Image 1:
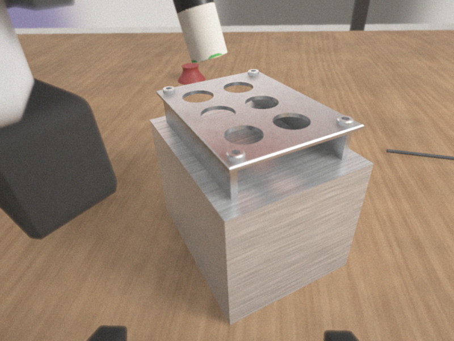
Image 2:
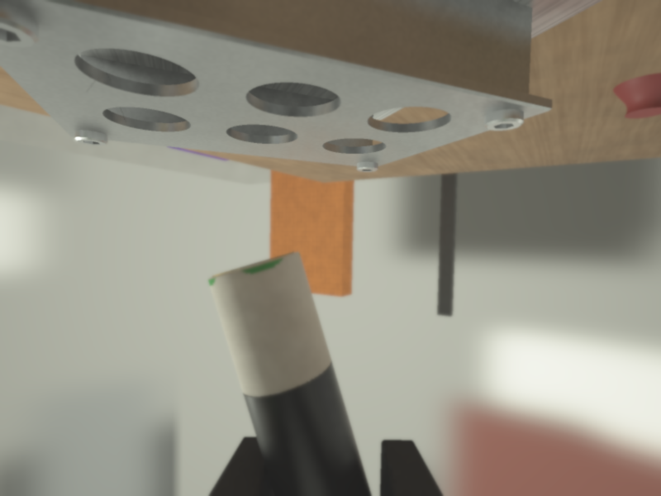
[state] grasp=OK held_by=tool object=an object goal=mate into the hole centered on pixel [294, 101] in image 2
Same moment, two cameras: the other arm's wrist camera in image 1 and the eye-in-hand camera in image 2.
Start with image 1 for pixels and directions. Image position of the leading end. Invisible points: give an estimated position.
(209, 58)
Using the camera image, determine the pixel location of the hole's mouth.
(218, 113)
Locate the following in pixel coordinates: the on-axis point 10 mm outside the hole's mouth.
(217, 92)
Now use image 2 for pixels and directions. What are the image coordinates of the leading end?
(254, 263)
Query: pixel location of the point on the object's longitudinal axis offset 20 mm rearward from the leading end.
(291, 386)
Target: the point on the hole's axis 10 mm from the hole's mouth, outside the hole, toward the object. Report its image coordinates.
(293, 160)
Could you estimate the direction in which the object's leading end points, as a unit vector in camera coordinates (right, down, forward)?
[-0.28, -0.96, -0.03]
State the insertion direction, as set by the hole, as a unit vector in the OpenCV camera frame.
[0.02, -1.00, -0.04]
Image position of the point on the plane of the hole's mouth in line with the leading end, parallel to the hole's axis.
(255, 80)
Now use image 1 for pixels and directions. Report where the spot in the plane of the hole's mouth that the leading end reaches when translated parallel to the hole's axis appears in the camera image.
(213, 122)
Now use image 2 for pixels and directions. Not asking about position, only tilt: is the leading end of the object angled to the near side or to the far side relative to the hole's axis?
far side
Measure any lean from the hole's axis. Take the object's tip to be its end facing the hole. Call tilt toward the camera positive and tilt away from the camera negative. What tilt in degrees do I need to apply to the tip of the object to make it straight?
+3°
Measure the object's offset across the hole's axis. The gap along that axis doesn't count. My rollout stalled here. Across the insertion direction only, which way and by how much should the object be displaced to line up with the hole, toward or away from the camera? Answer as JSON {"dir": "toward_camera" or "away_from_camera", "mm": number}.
{"dir": "away_from_camera", "mm": 7.8}
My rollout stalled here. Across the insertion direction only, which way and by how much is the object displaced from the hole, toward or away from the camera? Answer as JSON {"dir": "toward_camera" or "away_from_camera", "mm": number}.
{"dir": "toward_camera", "mm": 7.8}
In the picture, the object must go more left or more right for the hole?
More right
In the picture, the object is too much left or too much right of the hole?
Too much left
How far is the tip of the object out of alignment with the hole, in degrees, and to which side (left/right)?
17 degrees, left
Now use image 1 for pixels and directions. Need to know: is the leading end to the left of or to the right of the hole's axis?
left
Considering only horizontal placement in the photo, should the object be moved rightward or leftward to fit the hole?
It should be moved rightward.
